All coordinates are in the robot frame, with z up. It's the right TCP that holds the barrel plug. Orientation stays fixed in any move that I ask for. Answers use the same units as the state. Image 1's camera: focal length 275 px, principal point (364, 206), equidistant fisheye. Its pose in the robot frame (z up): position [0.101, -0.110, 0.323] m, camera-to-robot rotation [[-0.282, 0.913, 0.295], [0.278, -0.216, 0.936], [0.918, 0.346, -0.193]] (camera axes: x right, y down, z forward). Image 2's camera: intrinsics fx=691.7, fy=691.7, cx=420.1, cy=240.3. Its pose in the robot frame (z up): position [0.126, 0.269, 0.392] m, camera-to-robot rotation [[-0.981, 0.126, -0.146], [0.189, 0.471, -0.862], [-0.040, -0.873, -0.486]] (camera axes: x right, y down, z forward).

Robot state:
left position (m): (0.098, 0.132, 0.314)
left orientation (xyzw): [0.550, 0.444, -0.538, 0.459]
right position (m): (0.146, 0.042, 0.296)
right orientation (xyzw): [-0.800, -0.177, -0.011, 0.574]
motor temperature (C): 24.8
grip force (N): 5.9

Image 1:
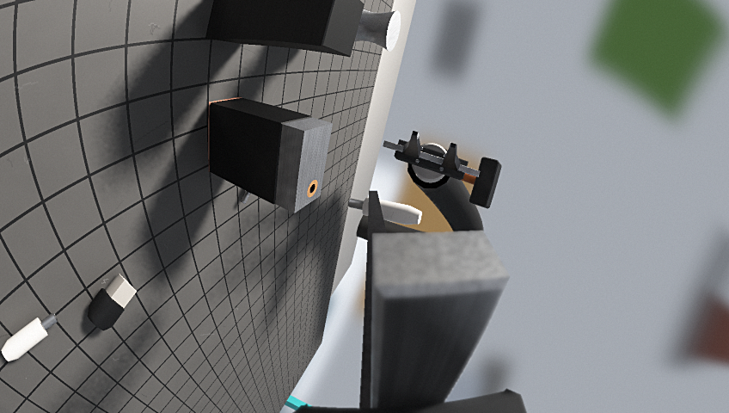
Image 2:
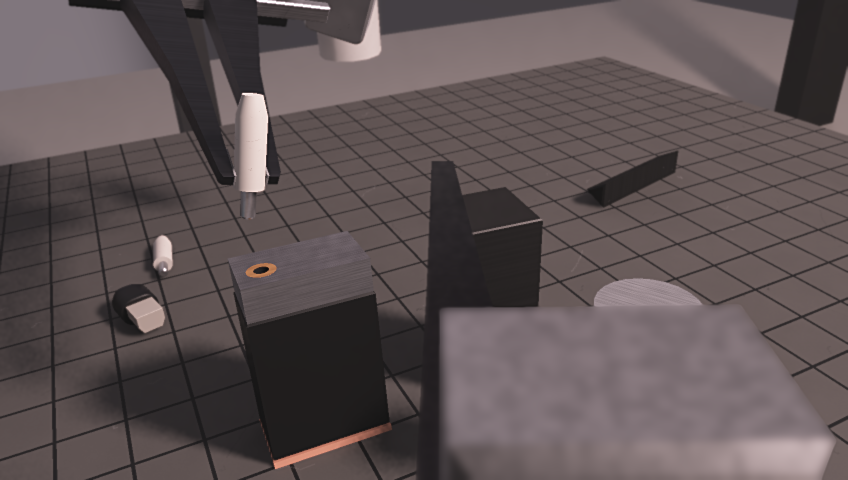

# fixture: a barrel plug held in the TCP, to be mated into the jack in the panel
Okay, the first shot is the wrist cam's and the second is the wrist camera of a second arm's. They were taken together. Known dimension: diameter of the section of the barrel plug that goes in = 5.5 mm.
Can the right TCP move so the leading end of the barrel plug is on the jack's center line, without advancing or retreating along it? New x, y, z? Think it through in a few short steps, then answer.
Now at (0.146, 0.042, 0.296)
Move by (-0.001, -0.005, 0.000)
x: 0.146 - 0.001 = 0.145
y: 0.042 - 0.005 = 0.037
z: 0.296 + 0.000 = 0.296
Final answer: (0.145, 0.037, 0.296)
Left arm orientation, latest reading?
[0.550, 0.444, -0.538, 0.459]
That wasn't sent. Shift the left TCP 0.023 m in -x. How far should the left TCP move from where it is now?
(-0.023, 0.000, 0.000)
